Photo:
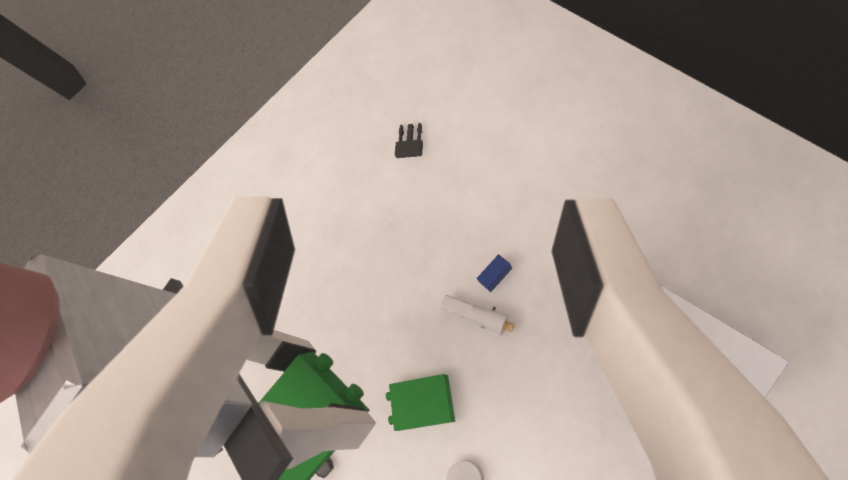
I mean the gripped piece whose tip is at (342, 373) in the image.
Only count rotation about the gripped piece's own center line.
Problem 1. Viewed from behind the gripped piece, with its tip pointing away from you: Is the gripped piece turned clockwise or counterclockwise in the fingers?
clockwise

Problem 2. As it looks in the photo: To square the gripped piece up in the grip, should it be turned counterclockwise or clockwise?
clockwise

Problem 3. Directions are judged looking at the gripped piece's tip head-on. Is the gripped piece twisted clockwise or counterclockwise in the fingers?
counterclockwise

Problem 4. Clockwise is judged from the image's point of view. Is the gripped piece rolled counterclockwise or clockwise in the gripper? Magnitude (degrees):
counterclockwise, 24°
